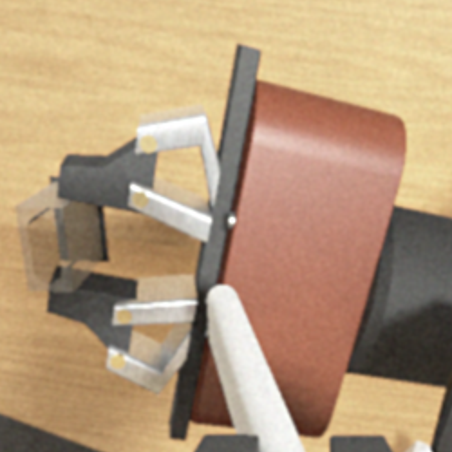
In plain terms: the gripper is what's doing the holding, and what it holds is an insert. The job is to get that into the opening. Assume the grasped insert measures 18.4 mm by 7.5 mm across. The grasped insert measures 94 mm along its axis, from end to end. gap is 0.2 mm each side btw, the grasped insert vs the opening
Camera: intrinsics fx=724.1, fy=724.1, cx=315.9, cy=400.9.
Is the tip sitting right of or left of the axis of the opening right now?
Right
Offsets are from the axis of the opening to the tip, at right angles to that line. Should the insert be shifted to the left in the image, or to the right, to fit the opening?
It should be shifted to the left.
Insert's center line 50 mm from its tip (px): (257, 414)
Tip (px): (223, 320)
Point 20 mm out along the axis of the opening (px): (18, 273)
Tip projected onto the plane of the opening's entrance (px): (233, 289)
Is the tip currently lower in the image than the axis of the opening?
Yes
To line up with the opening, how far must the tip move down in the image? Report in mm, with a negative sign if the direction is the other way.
-11.1
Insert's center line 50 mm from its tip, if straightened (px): (194, 416)
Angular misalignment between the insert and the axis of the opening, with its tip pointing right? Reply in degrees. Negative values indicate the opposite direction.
-14
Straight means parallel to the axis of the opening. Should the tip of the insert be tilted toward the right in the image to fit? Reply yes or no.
yes
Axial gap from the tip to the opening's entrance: 23.7 mm
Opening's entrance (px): (44, 250)
